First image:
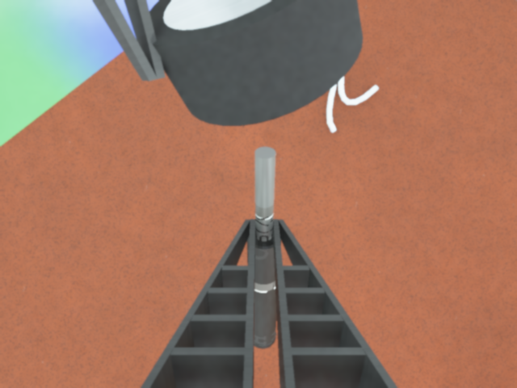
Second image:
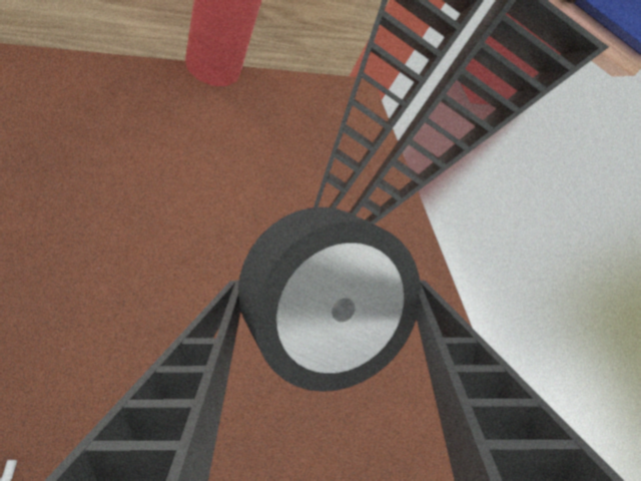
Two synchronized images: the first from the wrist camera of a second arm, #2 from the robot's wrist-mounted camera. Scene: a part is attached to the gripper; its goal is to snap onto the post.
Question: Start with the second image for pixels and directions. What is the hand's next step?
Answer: Swing the part's rear end 21 degrees left and 4 degrees toward the top of the picture, pivoting on its leading end. Shift the part 1.2 mm toward the bottom of the picture. Then slide it straight on.
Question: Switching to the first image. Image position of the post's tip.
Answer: (265, 152)
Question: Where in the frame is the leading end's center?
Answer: (268, 65)
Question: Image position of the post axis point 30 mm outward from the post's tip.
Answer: (266, 37)
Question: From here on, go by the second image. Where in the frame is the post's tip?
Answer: (315, 265)
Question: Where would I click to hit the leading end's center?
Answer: (315, 283)
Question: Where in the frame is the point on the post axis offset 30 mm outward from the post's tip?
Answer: (314, 294)
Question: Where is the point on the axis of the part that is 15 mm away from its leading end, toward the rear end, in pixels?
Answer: (337, 304)
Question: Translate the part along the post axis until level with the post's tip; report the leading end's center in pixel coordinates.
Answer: (316, 261)
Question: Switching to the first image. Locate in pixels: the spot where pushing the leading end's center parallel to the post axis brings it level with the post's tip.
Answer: (267, 154)
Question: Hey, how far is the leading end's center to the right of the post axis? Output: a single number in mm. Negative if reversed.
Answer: 0.5
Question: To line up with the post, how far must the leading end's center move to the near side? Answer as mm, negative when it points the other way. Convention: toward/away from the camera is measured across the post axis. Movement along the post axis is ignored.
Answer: -1.1
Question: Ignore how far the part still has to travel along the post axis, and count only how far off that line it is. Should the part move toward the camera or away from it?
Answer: away
